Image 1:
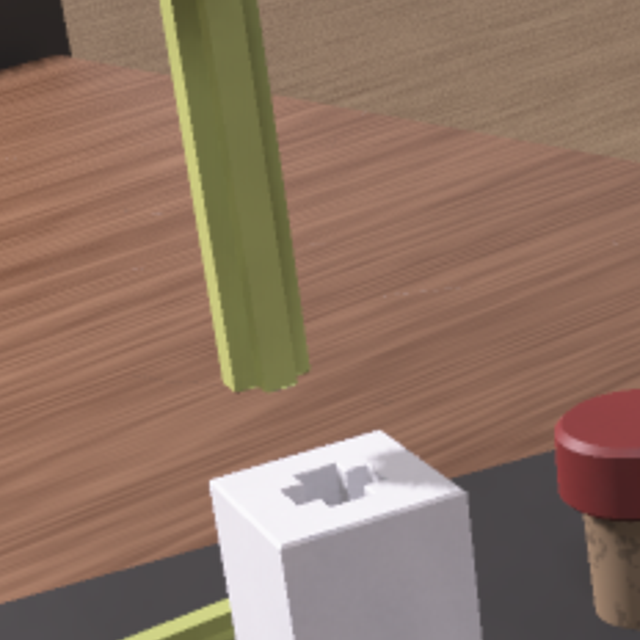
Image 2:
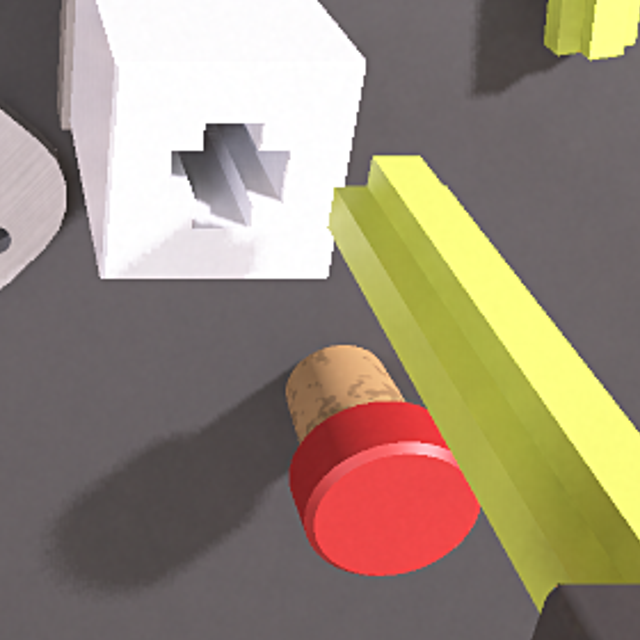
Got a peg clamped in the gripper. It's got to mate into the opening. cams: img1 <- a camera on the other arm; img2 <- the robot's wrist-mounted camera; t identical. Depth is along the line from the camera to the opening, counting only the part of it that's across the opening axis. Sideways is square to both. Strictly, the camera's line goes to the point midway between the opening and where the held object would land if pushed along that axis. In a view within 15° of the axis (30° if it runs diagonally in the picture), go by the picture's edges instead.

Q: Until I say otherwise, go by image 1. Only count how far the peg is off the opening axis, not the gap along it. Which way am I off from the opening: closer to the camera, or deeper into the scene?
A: Deeper into the scene.
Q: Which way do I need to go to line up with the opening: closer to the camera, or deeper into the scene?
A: Closer to the camera.
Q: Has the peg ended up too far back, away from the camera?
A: Yes
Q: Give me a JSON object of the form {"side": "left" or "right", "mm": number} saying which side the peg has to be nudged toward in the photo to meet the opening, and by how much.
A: {"side": "right", "mm": 5}
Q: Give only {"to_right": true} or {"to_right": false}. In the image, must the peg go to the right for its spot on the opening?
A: {"to_right": true}
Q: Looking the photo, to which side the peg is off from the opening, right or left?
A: Left
